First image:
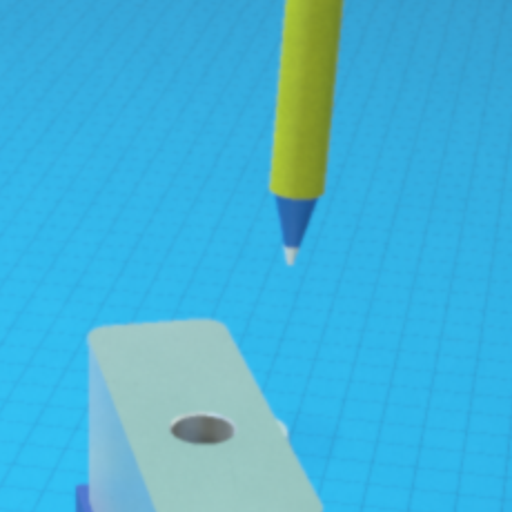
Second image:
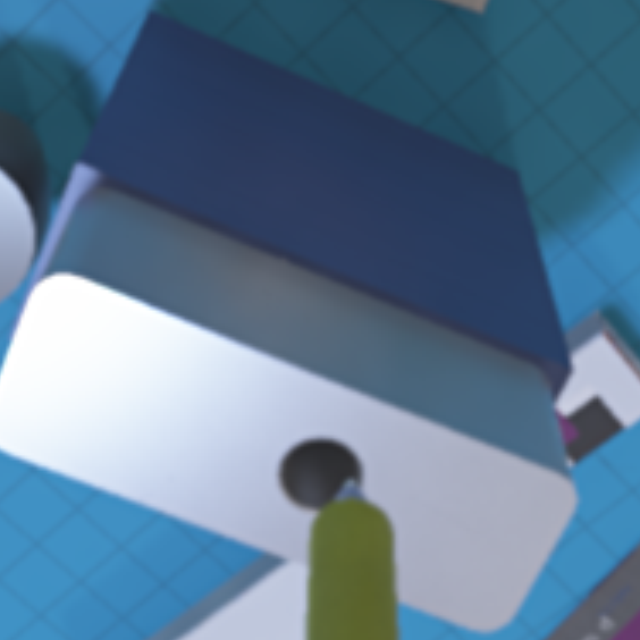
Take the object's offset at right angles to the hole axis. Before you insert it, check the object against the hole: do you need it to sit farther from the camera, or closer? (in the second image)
Farther
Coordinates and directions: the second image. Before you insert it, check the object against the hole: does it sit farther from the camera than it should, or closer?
Closer
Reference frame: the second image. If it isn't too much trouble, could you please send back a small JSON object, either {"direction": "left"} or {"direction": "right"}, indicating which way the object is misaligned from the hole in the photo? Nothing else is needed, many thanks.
{"direction": "right"}
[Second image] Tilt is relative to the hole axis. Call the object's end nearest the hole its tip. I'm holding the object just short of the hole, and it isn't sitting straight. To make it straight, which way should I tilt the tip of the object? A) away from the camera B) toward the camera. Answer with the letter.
B
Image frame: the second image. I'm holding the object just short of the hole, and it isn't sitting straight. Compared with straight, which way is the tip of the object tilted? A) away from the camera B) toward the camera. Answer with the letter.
A
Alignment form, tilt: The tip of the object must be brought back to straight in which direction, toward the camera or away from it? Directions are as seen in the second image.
The tip must be brought back 3° toward the camera.
